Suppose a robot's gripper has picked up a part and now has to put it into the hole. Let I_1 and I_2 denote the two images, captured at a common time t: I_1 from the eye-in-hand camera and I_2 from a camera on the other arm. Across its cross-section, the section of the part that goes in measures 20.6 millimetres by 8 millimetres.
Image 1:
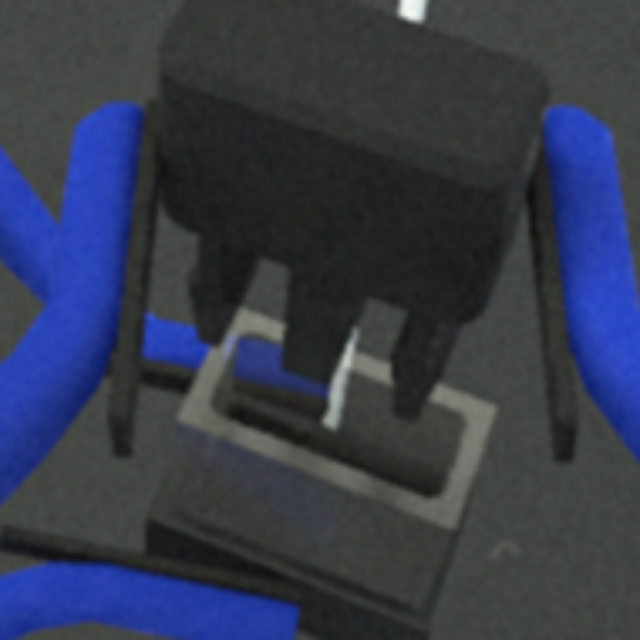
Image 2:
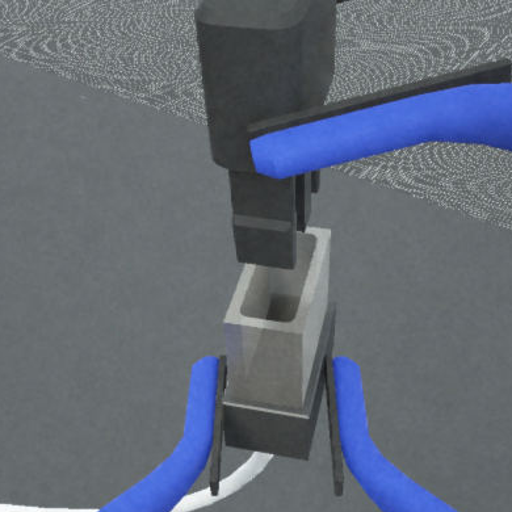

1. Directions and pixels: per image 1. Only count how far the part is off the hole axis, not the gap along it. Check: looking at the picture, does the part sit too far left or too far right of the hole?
Too far left

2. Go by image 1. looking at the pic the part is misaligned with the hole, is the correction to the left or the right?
to the right

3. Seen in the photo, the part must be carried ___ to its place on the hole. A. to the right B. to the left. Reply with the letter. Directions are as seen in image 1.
A

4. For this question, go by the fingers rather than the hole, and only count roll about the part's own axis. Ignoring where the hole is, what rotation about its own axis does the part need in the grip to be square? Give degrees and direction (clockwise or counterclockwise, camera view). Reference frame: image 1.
21.0° counterclockwise

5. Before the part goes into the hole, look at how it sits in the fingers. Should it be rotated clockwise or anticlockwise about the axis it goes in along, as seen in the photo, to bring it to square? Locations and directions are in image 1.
It should be rotated anticlockwise.

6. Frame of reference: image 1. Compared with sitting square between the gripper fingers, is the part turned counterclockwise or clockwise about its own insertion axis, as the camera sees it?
Clockwise

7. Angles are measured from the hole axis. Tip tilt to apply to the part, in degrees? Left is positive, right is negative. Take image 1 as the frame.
+3.1°
